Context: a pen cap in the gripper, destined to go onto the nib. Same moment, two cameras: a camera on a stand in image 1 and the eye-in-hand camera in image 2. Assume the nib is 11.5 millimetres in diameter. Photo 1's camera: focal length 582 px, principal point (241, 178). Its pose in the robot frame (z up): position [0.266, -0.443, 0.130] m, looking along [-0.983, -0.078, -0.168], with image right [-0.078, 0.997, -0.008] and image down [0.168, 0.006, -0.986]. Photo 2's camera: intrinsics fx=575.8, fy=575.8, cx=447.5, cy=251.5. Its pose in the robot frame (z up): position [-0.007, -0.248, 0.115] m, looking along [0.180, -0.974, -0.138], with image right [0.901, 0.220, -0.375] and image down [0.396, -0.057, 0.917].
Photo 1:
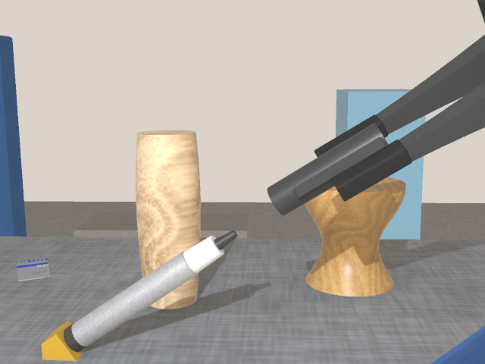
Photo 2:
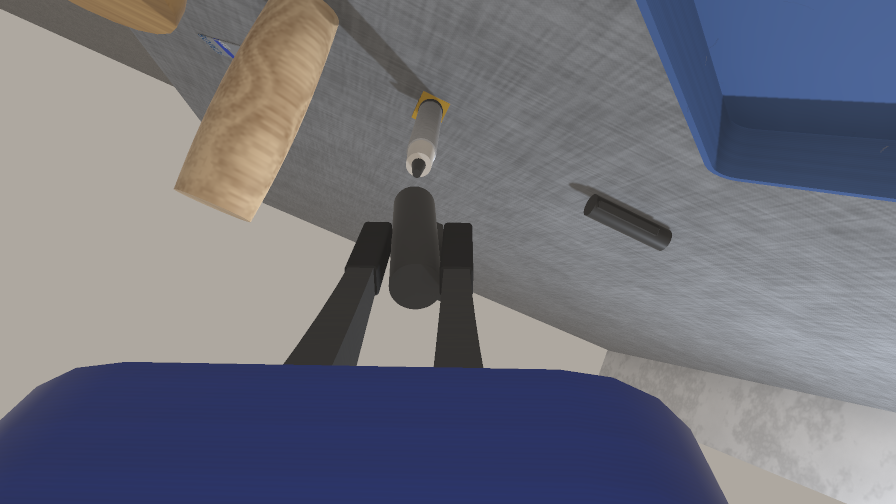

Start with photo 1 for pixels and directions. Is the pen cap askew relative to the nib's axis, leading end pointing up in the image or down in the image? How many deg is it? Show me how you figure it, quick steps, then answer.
Leading end at (275, 201)
50 mm back along its center line: (374, 142)
If it were straight, that would be at (371, 138)
The difference has a component of 5.0 px down in the image
At about 2.34 px/mm, that's 5.0 / 2.34 = 2.1 mm
Its tail end leans asin(2.1 / 50) = 2° that way, so its leading end points up in the image
Answer: up, 2 deg
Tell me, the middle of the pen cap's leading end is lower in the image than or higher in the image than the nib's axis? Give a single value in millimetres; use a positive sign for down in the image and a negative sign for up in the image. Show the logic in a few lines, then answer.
Leading end at (275, 201), nib at (235, 233)
Gap along the axis ≈ 23.7 mm
Pushed straight on, it lands at (232, 230)
Its miss has a component of 4.1 px up in the image
Scale that way ≈ 2.21 px/mm
Offset = 4.1 / 2.21 = 1.9 mm
Answer: -1.9
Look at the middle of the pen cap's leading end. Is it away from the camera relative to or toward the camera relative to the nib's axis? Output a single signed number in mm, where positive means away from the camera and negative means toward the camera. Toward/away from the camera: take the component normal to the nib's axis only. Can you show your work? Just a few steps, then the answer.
Photo 1: leading end at (275, 201), nib at (235, 233)
Photo 2: leading end at (414, 205), nib at (416, 173)
Let g be the gap along the axis, d the offset away from photo 1's camera, and s the offset downward in photo 1
s ≈ -1.8 mm
In photo 1 it looks 22.6 mm out along the axis: 0.98 g + 0.22 d = 22.6
In photo 2 it looks 1.6 mm across the axis (right is positive): -0.93 d + 0.37 s = 1.6
Solving: g = 23.6 mm, d = -2.4 mm
Answer: -2.4
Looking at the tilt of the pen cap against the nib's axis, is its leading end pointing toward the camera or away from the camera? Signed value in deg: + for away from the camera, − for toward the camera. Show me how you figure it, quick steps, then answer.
If it were straight, the pen cap would be seen about 82° from end-on
It's seen about 78° from end-on
Its tail end leans 82 - 78 = 4° toward the camera, so its leading end points away from the camera
Answer: +4
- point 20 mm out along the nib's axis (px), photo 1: (271, 209)
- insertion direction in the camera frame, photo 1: [-0.82, 0.55, 0.16]
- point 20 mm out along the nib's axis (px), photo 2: (412, 193)
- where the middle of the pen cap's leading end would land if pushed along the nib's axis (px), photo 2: (419, 180)
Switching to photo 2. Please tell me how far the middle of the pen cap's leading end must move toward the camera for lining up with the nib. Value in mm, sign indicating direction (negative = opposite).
+2.6
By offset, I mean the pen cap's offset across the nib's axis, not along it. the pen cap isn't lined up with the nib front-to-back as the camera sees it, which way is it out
back, away from the camera
